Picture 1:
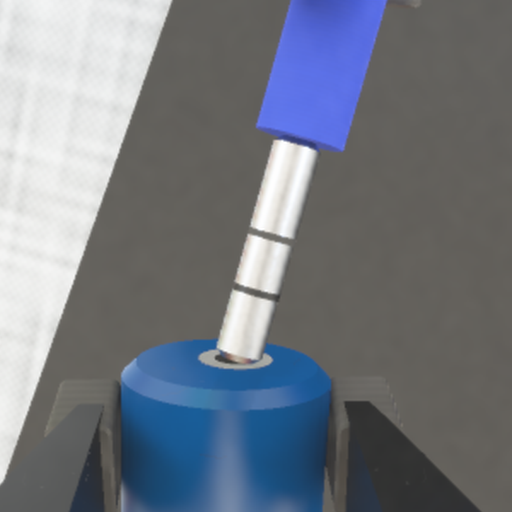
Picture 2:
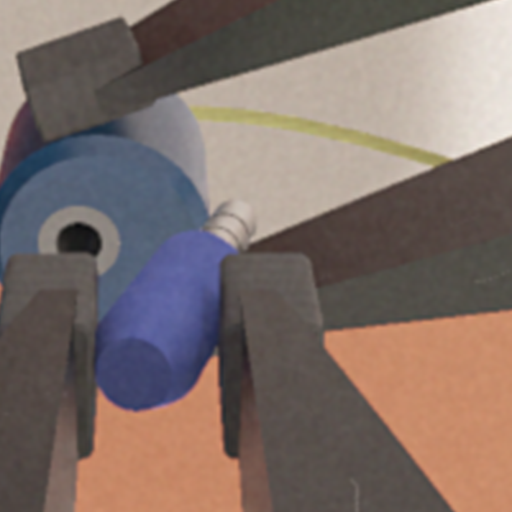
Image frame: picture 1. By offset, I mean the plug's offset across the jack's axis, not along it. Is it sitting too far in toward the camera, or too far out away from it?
Too far in toward the camera
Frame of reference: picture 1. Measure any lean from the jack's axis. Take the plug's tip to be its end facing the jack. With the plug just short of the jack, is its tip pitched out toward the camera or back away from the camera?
Out toward the camera
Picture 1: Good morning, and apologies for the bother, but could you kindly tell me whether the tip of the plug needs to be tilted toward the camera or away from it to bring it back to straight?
Away
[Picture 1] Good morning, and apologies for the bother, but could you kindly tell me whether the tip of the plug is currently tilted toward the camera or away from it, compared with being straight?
Toward
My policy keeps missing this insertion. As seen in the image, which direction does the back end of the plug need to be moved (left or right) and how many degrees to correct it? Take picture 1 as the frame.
Left, 13.4 degrees
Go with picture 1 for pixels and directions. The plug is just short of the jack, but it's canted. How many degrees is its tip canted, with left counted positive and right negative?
+13.4°
